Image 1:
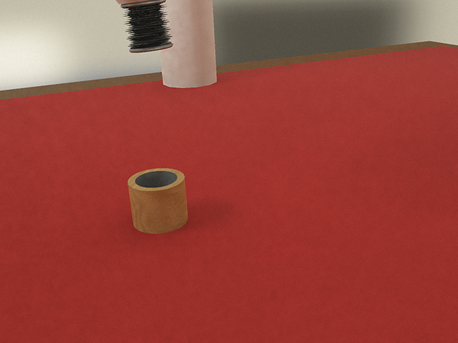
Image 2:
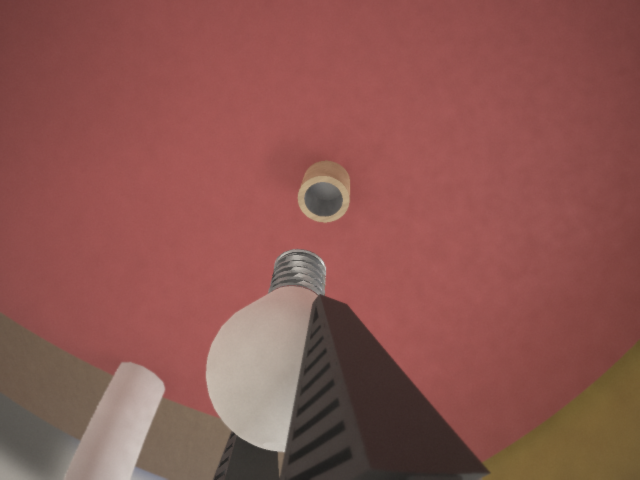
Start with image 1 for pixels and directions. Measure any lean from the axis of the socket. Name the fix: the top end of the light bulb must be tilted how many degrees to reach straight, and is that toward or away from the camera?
3 degrees toward the camera
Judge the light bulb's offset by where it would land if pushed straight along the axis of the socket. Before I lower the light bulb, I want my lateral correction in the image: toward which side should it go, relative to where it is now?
The left.
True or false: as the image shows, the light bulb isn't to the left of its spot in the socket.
True
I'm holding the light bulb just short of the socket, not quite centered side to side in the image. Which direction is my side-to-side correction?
Leftward.
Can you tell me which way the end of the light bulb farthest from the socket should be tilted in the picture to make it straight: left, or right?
Right
